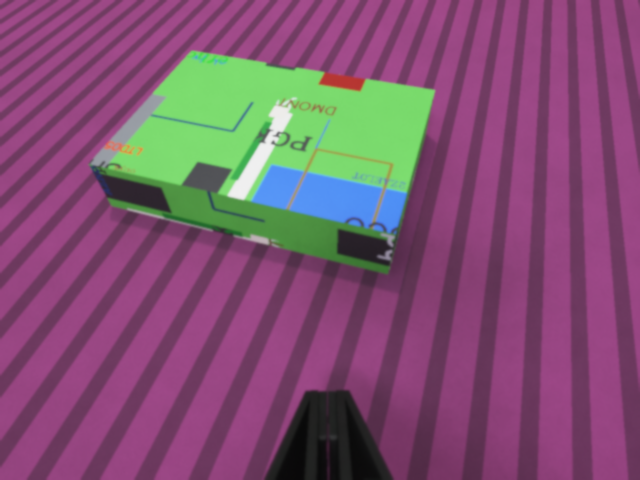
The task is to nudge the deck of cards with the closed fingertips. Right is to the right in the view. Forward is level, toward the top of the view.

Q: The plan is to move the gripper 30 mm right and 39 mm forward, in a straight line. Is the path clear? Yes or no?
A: Yes
